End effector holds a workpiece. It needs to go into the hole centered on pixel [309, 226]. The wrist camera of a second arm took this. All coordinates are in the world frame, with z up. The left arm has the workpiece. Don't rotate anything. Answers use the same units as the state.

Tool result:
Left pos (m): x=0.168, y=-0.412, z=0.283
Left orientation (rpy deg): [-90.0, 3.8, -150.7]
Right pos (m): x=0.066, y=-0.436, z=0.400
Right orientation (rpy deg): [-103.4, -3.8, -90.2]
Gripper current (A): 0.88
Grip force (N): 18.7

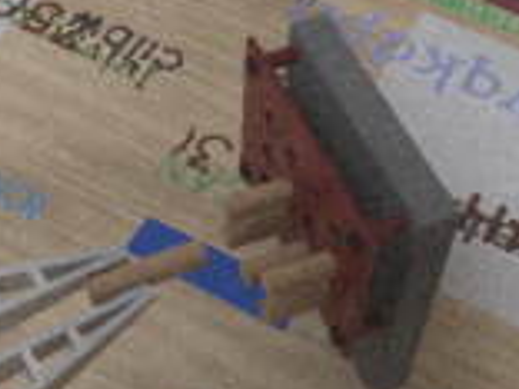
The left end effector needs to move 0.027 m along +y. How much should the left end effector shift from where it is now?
x=0.000, y=0.027, z=0.000
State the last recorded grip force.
18.7 N
